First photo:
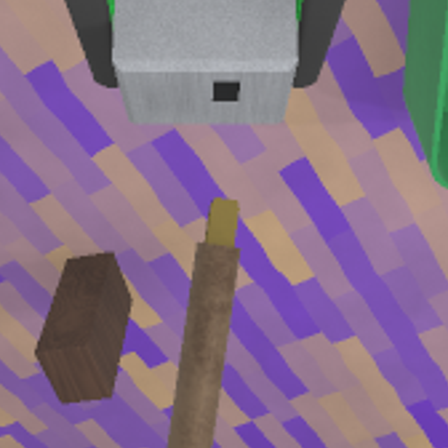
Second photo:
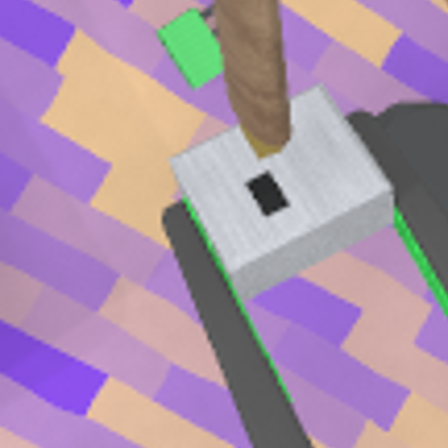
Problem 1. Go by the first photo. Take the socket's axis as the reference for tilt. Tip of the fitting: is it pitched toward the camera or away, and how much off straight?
Toward, 14°

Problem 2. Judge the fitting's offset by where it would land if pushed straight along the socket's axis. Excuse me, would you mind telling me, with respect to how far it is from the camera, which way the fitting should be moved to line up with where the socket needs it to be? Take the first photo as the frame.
Farther from the camera

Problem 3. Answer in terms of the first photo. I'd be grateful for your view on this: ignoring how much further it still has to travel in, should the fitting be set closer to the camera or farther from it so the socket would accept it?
farther

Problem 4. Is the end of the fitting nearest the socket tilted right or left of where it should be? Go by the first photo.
right

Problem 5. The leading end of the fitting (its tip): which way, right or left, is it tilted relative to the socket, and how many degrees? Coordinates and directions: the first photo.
Right, 9°
